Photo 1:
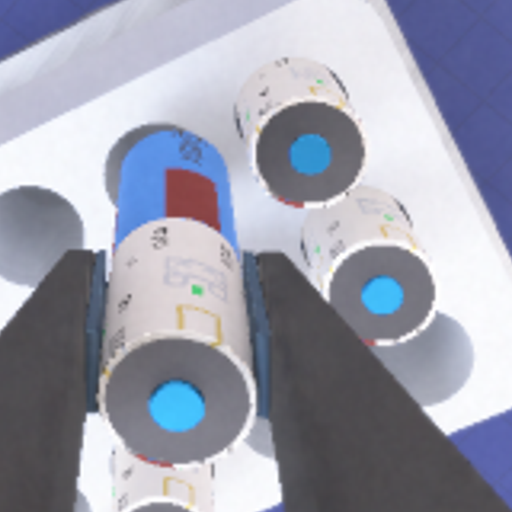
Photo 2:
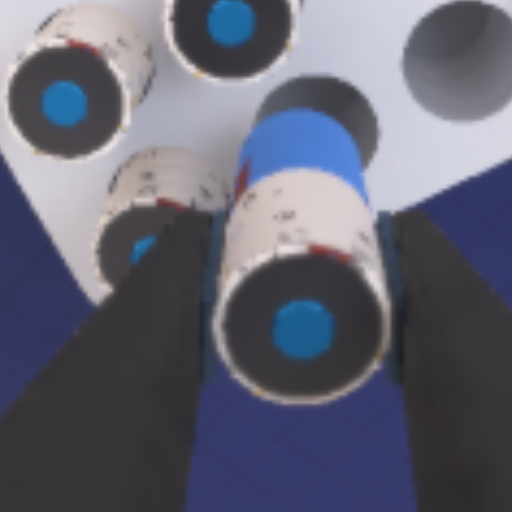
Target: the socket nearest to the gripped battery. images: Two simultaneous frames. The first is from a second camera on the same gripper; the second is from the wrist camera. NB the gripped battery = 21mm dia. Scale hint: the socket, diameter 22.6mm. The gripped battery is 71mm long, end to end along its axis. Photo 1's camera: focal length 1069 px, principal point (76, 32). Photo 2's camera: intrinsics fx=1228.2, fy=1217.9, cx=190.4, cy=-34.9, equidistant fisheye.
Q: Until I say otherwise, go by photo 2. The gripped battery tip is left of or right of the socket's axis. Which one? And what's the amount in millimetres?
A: left, 3 mm
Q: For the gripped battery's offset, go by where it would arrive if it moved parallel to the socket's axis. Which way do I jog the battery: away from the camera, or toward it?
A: toward
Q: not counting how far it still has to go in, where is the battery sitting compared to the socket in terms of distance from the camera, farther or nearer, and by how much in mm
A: farther, 3 mm
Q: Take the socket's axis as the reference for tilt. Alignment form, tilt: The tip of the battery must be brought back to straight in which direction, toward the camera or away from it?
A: The tip must be brought back 4° toward the camera.
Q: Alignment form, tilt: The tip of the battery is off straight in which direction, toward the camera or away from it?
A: The tip is off straight by 4° away from the camera.
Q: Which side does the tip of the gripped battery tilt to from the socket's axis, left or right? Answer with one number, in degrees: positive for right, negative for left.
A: -1
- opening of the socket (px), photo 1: (158, 176)
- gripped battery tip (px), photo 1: (174, 180)
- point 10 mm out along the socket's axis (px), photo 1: (158, 194)
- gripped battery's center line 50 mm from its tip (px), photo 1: (175, 319)
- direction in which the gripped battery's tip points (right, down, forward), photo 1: [0.08, -0.28, 0.96]
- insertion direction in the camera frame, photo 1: [0.07, -0.21, 0.97]
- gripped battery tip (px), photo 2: (298, 168)
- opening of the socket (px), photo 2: (315, 134)
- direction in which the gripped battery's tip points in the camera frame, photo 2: [0.08, -0.11, 0.99]
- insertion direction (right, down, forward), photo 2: [0.09, -0.17, 0.98]
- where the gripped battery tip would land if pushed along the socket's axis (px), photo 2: (299, 149)
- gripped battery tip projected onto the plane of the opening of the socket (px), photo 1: (173, 163)
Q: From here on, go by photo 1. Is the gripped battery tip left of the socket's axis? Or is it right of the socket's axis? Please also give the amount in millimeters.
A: right, 3 mm
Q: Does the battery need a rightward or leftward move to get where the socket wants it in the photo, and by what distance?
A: Leftward, 3 mm
